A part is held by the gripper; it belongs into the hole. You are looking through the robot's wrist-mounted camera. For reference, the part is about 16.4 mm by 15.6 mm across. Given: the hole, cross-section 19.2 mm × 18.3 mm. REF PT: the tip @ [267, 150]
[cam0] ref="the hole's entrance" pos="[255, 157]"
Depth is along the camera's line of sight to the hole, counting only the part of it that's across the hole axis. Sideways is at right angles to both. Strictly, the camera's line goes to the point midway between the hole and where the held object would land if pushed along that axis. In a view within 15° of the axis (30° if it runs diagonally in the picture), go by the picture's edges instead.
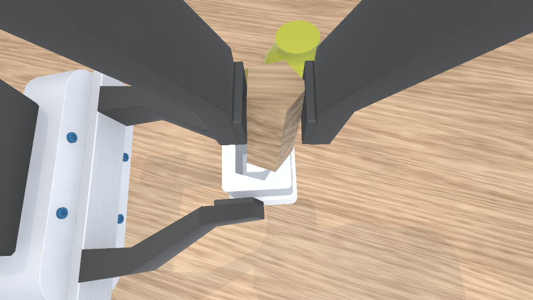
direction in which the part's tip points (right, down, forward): [-0.05, 0.47, 0.88]
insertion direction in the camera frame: [0.11, 0.27, 0.96]
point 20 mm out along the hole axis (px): [247, 142]
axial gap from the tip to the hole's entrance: 16 mm
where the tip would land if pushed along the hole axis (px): [271, 161]
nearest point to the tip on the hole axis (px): [249, 145]

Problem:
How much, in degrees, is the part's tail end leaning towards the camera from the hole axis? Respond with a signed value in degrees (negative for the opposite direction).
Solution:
-8

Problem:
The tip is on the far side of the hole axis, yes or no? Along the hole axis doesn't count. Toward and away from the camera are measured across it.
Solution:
no

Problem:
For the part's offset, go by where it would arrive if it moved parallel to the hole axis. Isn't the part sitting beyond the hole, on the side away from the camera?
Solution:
No
